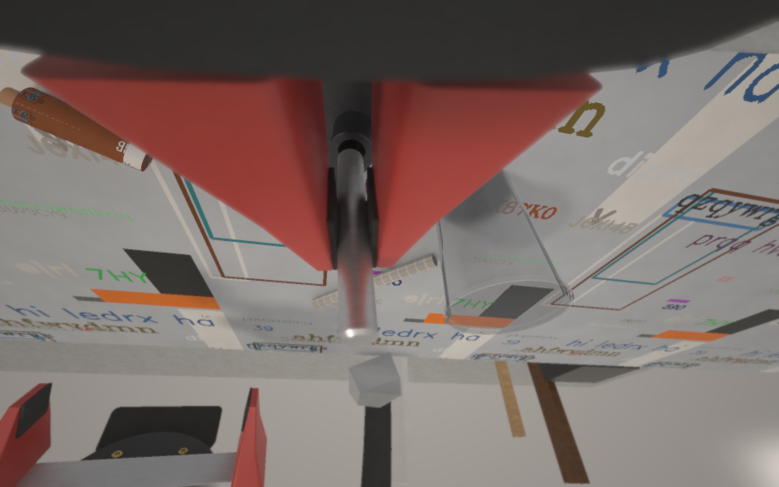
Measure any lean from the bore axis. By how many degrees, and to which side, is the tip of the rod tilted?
5° to the left
